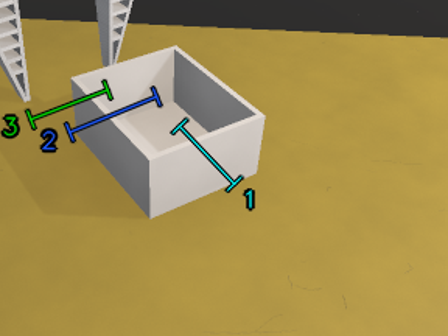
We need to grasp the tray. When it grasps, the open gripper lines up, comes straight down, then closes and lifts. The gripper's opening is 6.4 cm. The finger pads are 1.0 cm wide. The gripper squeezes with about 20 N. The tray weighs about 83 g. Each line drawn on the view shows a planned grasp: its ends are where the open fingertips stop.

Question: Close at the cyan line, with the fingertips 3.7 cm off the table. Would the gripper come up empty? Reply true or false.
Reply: false
